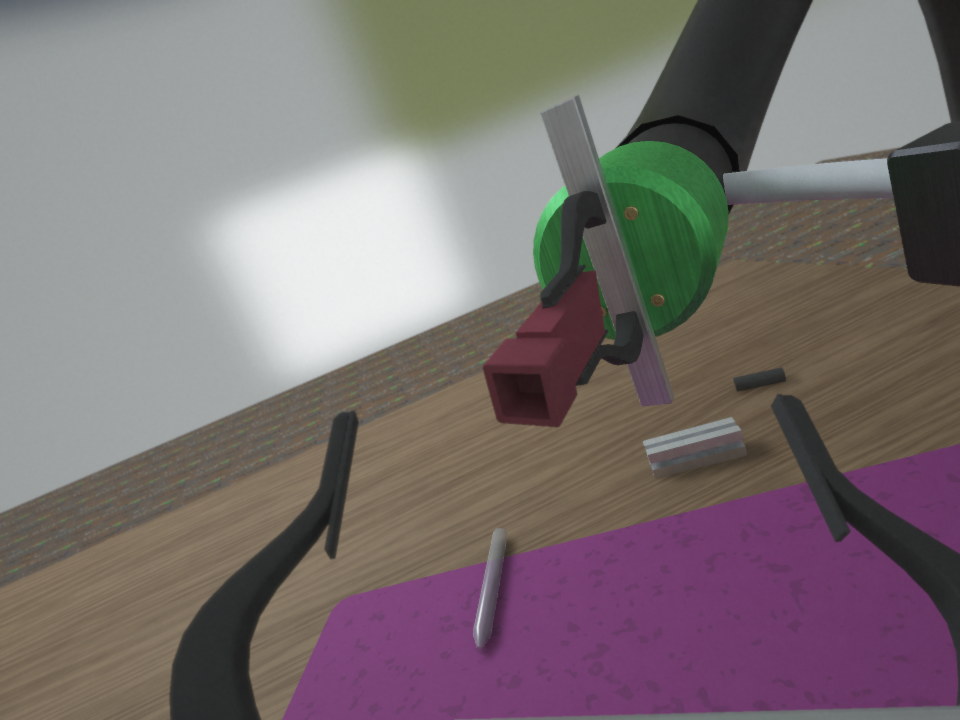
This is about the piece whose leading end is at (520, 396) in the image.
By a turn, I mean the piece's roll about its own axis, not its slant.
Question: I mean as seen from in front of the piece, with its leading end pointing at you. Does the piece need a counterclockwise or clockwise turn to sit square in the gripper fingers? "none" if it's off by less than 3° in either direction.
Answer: Counterclockwise
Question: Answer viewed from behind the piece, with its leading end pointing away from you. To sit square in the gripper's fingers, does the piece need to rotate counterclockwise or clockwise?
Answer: Clockwise
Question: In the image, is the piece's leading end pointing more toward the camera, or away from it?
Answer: Toward
